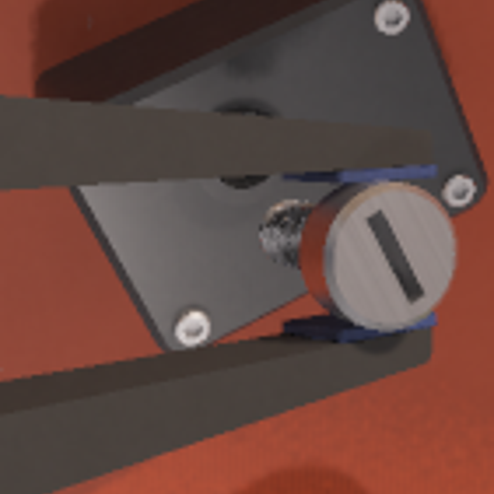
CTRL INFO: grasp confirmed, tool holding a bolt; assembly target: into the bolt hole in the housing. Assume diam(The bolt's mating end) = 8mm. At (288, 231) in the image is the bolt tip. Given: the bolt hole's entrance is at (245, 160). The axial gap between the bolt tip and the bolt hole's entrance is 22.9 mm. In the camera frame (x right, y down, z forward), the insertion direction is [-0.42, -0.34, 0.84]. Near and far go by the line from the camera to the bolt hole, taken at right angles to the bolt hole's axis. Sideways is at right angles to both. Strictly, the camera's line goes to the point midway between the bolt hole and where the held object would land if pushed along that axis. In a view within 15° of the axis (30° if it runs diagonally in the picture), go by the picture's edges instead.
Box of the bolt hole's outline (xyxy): [213, 131, 276, 188]
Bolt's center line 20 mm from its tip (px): (355, 247)
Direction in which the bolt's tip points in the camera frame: [-0.52, 0.00, 0.85]
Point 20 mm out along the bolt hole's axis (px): (282, 222)
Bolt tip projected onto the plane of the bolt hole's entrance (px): (244, 159)
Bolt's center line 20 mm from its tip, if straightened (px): (336, 310)
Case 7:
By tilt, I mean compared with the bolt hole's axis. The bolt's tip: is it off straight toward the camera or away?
Away, by 14°.
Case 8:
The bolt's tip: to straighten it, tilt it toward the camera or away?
Toward, by 14°.
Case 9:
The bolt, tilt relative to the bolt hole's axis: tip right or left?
Left
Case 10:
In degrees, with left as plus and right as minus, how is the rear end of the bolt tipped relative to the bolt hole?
-15°
